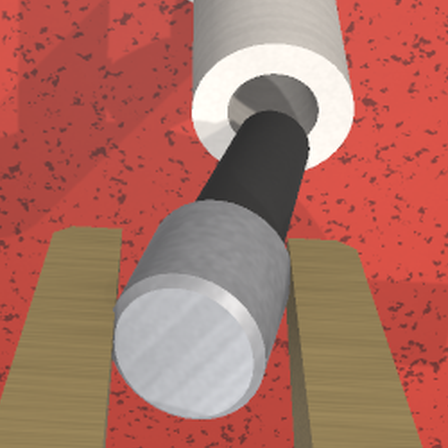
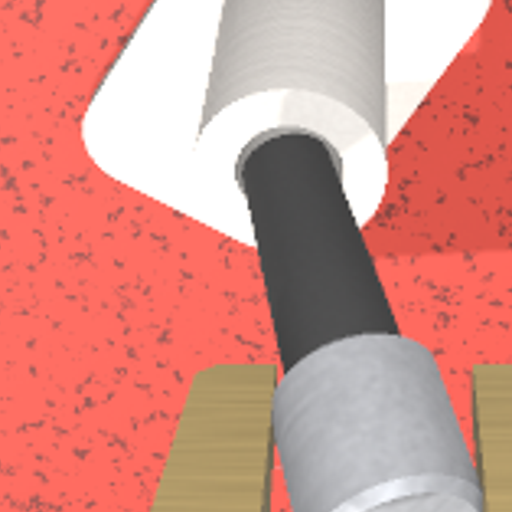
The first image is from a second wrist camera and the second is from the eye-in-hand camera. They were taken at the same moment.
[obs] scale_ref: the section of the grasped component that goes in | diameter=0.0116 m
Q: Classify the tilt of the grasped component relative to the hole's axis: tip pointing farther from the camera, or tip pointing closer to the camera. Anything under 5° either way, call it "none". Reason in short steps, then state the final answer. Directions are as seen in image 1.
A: Tip at (273, 144)
30 mm back along its center line: (220, 266)
If it were straight, that would be at (286, 316)
The difference has a component of 43.8 px closer to the camera
At about 6.81 px/mm, that's 43.8 / 6.81 = 6.4 mm
Its rear end leans asin(6.4 / 30) = 12° that way, so its tip points farther from the camera
Final answer: Farther
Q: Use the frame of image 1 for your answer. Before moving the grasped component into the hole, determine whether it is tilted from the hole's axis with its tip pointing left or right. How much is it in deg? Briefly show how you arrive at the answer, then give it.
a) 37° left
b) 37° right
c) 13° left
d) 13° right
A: Tip at (273, 144)
30 mm back along its center line: (220, 266)
If it were straight, that would be at (286, 316)
The difference has a component of 61.7 px left
At about 8.98 px/mm, that's 61.7 / 8.98 = 6.9 mm
Its rear end leans asin(6.9 / 30) = 13° that way, so its tip points right
Final answer: d
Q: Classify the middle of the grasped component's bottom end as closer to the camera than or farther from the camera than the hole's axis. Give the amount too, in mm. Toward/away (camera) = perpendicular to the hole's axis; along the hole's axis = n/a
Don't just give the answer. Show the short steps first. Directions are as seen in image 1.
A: Image 1: tip at (273, 144), hole at (273, 111)
Image 2: tip at (286, 167), hole at (289, 172)
Let g be the gap along the axis, d the offset away from image 1's camera, and s the offset to the right in image 1
s ≈ -0.4 mm
In image 1 it looks 4.3 mm out along the axis: 0.6 g + 0.8 d = 4.3
In image 2 it looks -0.6 mm out along the axis: 0.58 g - 0.79 d + 0.21 s = -0.6
Solving: g = 3.2 mm, d = 3.0 mm
Final answer: Farther, 3.0 mm
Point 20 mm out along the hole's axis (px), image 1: (281, 213)
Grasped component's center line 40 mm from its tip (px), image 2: (382, 486)
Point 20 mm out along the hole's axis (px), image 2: (279, 290)
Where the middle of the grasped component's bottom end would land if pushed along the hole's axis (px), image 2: (287, 150)
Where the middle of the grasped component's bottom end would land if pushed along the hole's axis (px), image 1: (271, 129)
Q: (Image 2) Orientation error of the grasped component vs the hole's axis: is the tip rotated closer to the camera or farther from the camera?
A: Closer
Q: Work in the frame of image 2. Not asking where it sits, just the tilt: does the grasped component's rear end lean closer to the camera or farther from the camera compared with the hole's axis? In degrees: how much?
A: Farther, 9°
